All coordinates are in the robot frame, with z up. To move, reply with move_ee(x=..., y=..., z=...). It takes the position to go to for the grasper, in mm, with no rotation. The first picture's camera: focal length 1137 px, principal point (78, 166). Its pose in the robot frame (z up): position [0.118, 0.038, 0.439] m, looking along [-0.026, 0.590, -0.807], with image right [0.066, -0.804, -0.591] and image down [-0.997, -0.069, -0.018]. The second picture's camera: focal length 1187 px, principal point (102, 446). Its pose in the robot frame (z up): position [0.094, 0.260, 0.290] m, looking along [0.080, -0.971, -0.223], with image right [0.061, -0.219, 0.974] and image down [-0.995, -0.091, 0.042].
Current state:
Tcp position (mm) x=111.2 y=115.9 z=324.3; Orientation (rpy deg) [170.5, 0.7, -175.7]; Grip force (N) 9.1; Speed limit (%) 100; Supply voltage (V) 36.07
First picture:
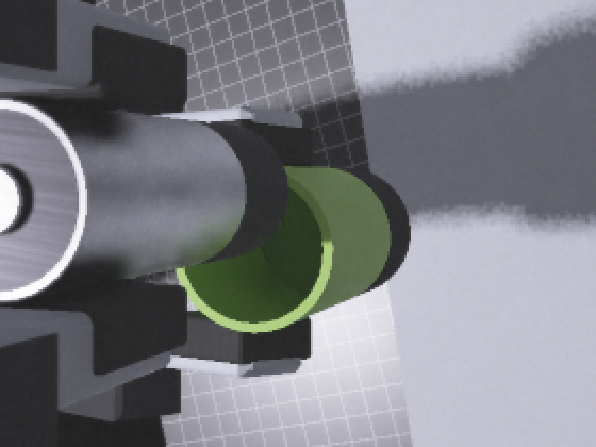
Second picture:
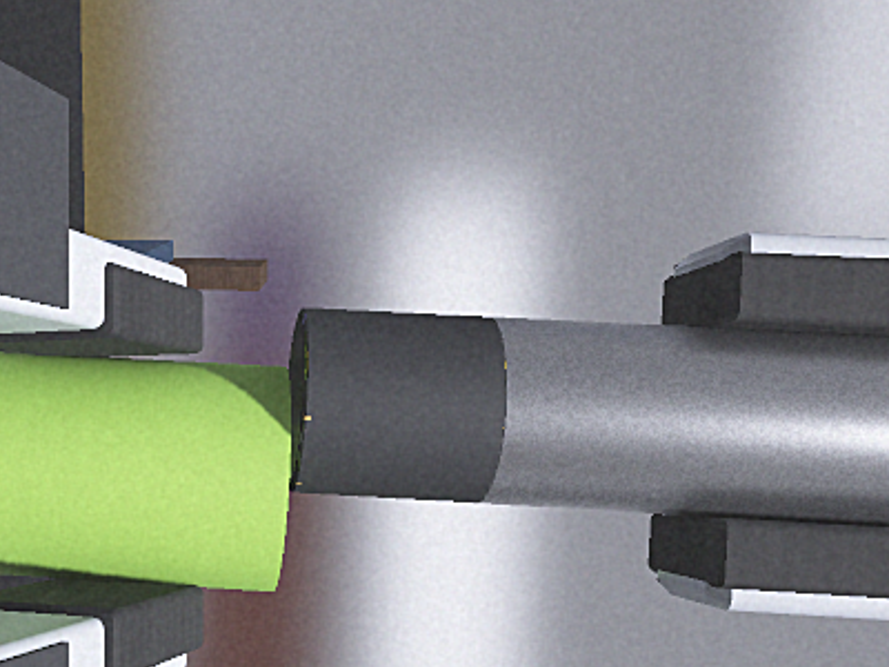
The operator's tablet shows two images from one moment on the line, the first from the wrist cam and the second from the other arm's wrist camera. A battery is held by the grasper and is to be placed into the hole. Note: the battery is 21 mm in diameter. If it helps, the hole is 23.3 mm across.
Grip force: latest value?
9.1 N
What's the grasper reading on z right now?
324.3 mm
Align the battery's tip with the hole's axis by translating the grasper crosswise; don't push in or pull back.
move_ee(x=102.4, y=111.4, z=323.6)
